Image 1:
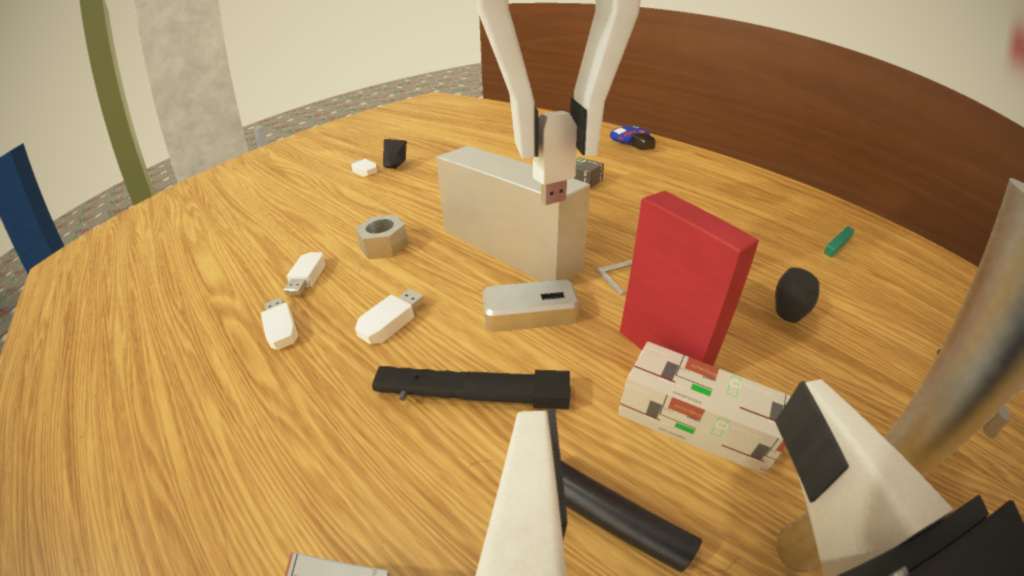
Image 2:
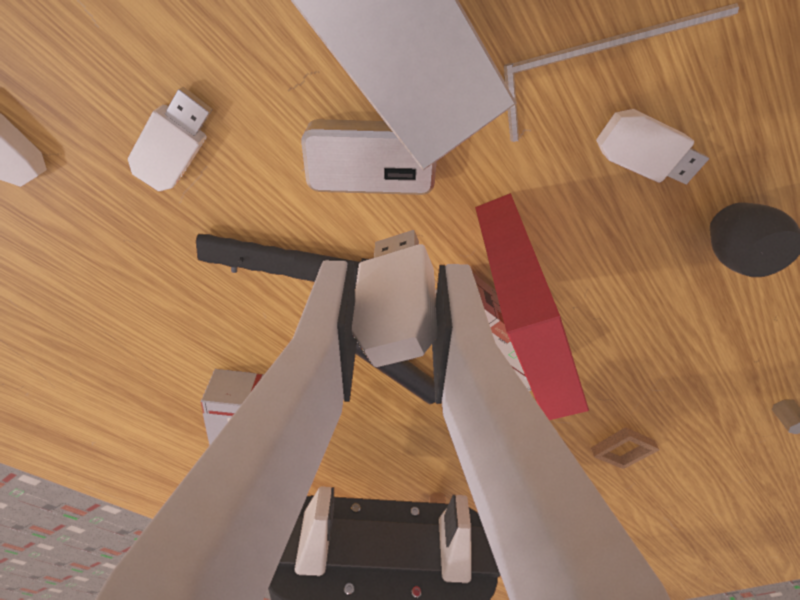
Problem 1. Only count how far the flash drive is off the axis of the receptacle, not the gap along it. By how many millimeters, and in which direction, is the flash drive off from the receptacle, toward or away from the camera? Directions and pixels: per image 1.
4 mm away from the camera
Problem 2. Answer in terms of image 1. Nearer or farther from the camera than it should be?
farther
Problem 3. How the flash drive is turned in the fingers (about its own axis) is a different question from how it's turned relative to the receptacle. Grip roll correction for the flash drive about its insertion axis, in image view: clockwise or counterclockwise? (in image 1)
clockwise
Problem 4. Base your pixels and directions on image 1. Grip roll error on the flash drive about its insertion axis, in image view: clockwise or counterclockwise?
counterclockwise
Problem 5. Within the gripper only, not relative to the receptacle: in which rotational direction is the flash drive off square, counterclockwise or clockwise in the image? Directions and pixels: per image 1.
Counterclockwise
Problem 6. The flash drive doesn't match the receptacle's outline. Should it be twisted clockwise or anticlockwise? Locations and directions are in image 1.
clockwise
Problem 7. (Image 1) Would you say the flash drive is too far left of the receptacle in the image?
Yes
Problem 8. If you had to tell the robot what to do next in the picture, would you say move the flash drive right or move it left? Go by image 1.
I'd say move it right.
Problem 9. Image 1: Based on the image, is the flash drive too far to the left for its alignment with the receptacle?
Yes
